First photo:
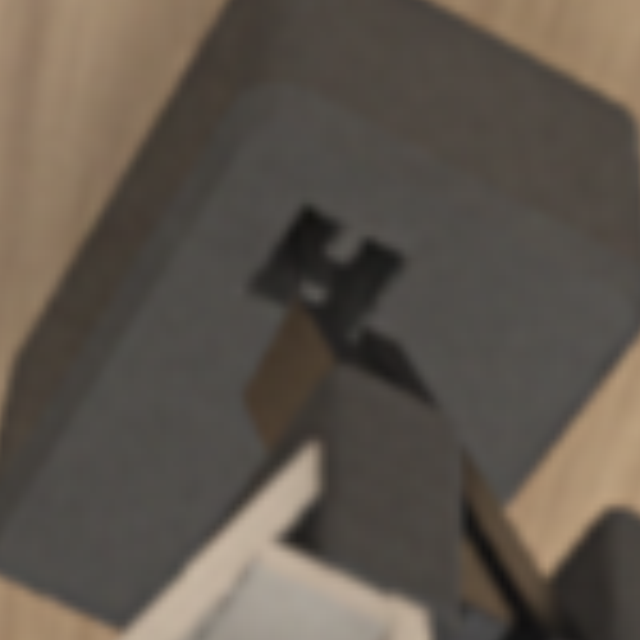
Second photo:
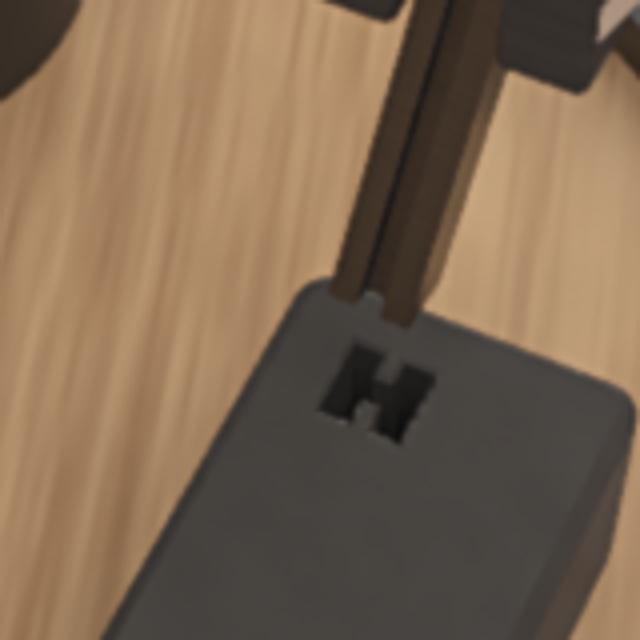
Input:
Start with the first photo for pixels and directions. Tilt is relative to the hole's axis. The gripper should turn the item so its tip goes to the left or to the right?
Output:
So the tip goes to the right.
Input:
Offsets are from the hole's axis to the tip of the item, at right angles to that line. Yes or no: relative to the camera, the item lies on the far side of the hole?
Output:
No
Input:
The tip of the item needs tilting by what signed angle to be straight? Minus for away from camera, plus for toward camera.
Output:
+15°
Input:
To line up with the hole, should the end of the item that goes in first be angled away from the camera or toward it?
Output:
toward
